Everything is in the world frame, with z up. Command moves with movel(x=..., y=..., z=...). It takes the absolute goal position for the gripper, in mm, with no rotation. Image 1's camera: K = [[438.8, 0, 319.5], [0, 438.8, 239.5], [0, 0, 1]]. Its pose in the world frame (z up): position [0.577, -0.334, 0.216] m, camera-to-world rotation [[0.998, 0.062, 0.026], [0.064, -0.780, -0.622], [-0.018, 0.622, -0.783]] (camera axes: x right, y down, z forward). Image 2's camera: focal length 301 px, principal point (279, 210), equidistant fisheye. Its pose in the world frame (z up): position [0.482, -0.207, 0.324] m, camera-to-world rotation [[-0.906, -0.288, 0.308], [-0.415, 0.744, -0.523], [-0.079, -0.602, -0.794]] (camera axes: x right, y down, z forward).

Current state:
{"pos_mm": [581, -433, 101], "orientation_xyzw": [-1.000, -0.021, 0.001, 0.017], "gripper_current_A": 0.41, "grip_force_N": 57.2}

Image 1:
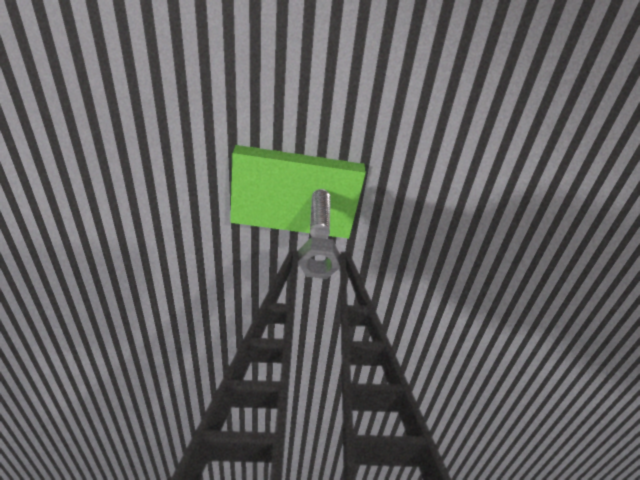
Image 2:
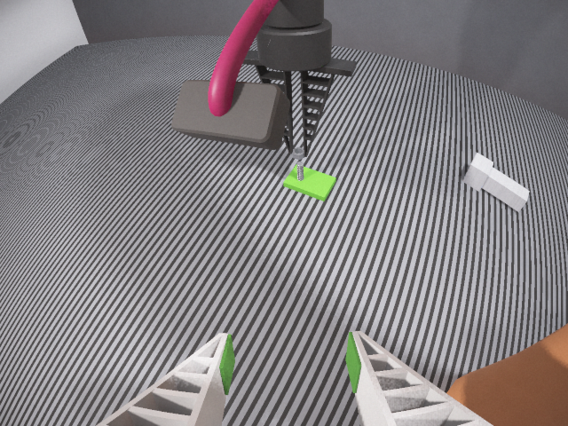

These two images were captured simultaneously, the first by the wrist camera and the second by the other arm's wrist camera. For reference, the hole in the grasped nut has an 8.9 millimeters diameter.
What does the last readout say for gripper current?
0.41 A

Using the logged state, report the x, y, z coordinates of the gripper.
[581, -433, 101]
